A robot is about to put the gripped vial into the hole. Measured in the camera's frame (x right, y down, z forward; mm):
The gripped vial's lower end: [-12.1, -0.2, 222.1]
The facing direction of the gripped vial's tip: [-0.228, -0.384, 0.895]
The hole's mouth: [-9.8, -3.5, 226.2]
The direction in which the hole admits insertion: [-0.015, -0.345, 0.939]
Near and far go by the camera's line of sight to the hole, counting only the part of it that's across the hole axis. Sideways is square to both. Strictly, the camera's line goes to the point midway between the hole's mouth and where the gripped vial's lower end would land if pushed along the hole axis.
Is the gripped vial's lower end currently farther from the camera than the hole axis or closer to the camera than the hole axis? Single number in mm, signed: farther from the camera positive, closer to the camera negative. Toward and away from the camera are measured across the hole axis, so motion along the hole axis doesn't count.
1.9
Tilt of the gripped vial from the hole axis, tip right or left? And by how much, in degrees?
13° left
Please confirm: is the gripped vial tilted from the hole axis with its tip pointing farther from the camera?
No
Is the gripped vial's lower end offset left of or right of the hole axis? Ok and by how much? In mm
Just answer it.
2.2 mm left
